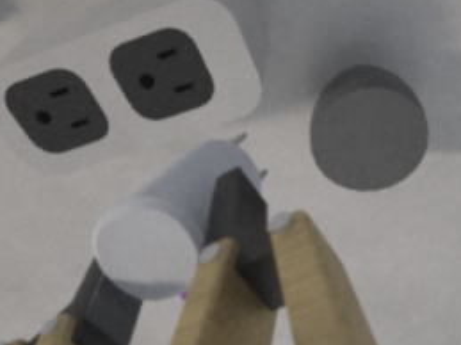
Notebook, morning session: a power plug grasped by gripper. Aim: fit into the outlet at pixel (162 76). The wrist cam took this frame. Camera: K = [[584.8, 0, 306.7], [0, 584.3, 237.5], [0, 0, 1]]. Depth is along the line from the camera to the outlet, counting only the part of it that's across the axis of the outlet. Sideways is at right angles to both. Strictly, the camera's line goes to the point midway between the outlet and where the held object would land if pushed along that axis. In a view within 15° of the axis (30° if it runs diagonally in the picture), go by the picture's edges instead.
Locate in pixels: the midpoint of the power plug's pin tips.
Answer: (235, 162)
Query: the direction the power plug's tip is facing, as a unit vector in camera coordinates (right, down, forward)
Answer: [0.20, -0.43, 0.88]
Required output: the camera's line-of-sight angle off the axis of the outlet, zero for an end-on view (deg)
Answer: 27 degrees
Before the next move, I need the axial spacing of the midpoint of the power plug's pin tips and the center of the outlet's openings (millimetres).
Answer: 34.5 mm
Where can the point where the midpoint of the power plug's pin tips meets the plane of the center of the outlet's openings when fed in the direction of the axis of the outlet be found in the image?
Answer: (244, 111)
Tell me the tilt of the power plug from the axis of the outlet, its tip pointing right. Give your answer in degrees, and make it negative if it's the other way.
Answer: 15
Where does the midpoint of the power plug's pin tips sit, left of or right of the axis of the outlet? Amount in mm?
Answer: Right, 30.1 mm
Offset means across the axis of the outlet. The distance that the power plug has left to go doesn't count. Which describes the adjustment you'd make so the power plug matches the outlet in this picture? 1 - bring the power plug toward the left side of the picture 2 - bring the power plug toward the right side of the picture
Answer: 1
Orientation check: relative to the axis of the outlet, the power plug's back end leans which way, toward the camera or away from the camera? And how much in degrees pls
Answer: Toward, 8 degrees
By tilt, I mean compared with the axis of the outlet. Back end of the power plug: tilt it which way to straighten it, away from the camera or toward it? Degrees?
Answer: Away from the camera, 8°
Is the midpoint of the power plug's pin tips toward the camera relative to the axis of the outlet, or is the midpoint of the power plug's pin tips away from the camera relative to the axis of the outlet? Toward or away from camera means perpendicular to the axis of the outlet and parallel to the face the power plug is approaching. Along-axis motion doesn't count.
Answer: Away
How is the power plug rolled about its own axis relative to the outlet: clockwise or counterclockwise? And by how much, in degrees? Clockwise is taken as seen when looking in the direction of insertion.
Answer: Counterclockwise, 10 degrees
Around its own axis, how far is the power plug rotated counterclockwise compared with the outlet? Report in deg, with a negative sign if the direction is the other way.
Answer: 10
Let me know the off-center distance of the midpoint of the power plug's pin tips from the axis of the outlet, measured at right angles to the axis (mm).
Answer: 30.2 mm
